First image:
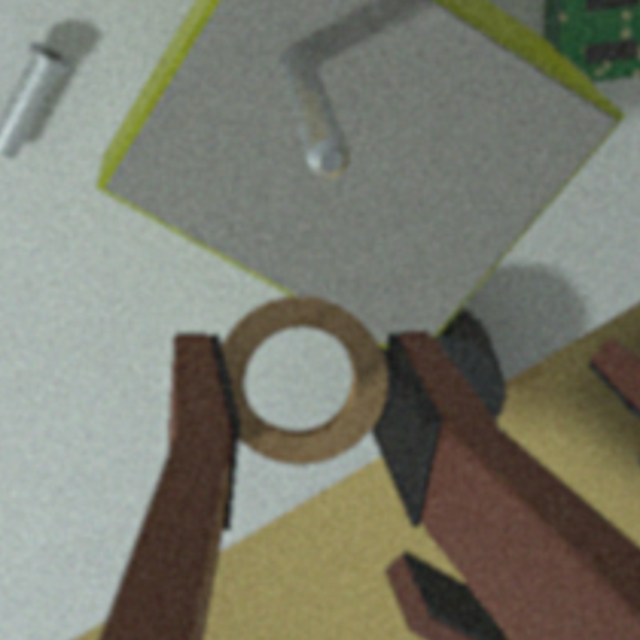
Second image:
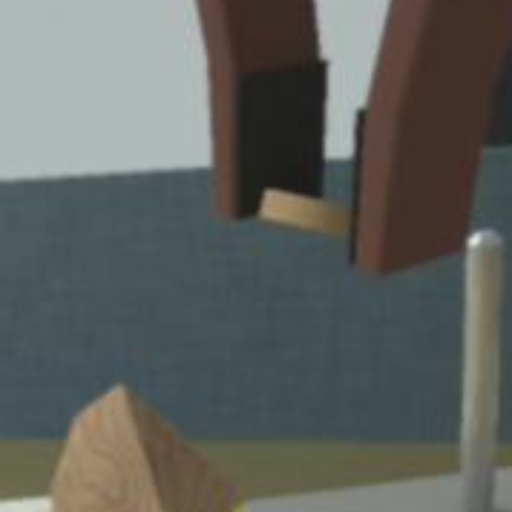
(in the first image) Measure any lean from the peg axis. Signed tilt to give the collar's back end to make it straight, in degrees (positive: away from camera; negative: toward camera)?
+20.4°

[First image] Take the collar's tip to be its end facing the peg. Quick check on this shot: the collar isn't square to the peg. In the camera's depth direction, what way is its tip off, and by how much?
Away from the camera, 20.4°

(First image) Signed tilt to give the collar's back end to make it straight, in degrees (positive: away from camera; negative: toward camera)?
+20.4°

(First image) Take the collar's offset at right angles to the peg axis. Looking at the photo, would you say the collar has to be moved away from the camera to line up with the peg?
No

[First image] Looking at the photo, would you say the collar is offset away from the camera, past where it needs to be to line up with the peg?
Yes

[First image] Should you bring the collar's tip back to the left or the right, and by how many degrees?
The right, 7.0°

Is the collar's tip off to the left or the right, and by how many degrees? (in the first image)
The left, 7.0°

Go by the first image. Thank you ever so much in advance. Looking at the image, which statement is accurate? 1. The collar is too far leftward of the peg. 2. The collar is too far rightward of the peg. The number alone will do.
1

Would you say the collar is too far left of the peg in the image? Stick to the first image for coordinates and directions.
Yes
